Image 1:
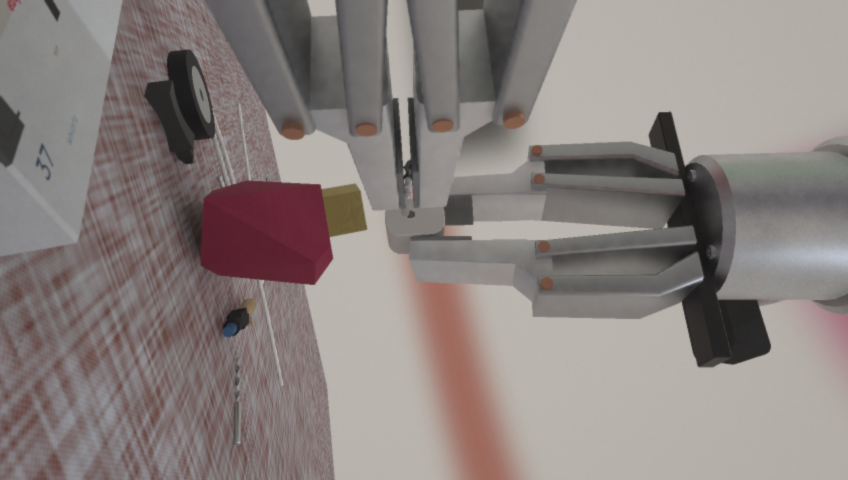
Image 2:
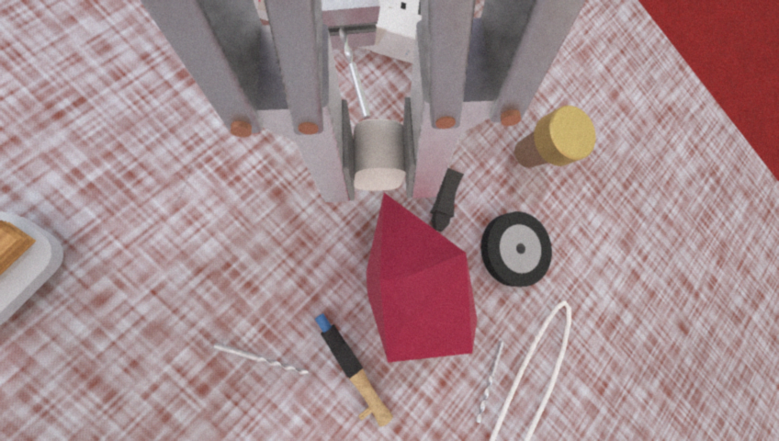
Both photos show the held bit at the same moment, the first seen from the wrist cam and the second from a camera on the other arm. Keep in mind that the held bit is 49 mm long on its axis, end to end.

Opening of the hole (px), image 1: (410, 213)
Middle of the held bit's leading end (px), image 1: (405, 213)
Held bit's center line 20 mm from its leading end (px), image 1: (406, 196)
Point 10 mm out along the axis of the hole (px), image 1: (409, 200)
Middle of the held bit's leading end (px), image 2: (367, 117)
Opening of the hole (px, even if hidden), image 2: (380, 136)
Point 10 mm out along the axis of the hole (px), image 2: (379, 111)
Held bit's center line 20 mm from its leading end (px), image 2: (353, 68)
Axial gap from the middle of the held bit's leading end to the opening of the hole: 8 mm
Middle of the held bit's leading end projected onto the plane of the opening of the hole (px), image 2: (367, 138)
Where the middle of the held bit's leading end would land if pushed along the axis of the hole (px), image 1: (406, 223)
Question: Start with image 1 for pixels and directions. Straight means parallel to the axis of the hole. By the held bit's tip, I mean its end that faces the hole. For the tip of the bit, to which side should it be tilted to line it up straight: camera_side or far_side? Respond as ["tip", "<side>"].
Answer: ["tip", "camera_side"]
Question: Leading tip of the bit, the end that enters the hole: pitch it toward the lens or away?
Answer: Toward the lens
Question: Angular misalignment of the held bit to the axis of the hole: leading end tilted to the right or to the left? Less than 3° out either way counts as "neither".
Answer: neither
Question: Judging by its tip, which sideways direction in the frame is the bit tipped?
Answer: Left
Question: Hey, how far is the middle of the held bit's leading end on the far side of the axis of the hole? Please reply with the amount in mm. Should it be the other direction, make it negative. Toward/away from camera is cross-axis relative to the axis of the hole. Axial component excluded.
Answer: -5
